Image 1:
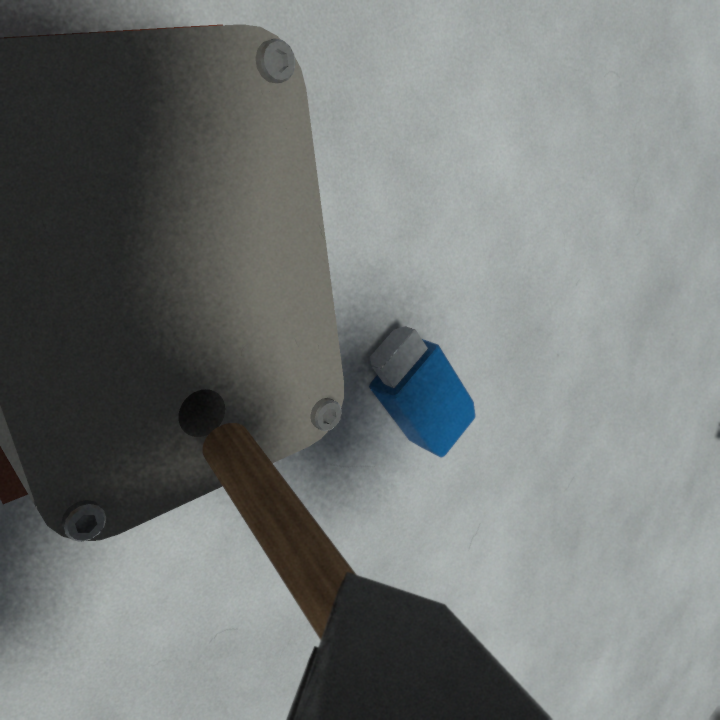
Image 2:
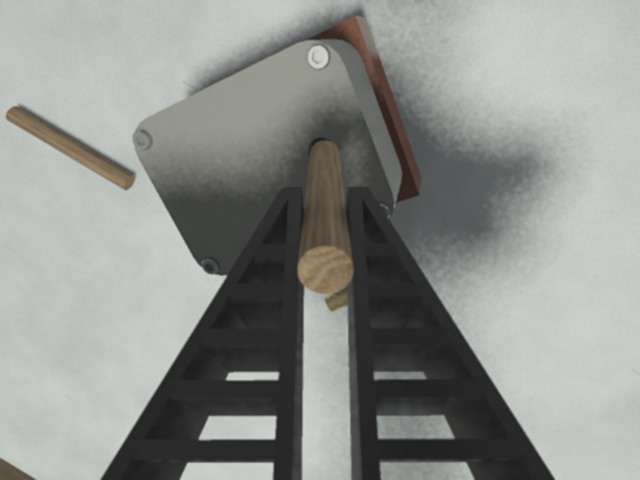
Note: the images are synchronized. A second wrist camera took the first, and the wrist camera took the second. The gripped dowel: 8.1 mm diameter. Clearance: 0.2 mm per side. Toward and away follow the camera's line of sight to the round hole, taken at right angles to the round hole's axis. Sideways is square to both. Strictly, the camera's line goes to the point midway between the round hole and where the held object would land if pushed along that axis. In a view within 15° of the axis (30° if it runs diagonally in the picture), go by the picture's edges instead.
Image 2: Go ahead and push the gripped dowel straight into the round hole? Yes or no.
No. Tilt the gripped dowel's back end 13° left, pivoting on its tip. Shift the gripped dowel 2.7 mm left and 1.1 mm toward the bottom of the picture. Then guide it straight in.
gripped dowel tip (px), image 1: [226, 444]
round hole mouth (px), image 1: [202, 413]
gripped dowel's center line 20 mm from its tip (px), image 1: [280, 521]
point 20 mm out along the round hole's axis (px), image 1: [260, 455]
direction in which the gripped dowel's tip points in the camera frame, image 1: [-0.53, -0.47, 0.71]
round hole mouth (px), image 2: [321, 152]
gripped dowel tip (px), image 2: [324, 155]
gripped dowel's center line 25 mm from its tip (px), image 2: [325, 185]
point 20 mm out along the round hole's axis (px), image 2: [303, 170]
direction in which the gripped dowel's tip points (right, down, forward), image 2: [0.00, -0.44, 0.90]
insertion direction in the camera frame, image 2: [0.23, -0.41, 0.88]
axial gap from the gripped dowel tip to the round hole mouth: 7.8 mm
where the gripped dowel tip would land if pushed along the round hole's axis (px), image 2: [330, 148]
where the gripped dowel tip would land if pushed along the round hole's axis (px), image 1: [205, 428]
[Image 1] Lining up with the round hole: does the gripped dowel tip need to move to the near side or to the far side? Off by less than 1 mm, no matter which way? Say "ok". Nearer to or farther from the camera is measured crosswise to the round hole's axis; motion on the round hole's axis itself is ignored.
near side
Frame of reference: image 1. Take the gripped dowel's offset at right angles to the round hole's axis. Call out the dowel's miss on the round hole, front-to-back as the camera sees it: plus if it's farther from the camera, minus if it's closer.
+2.4 mm
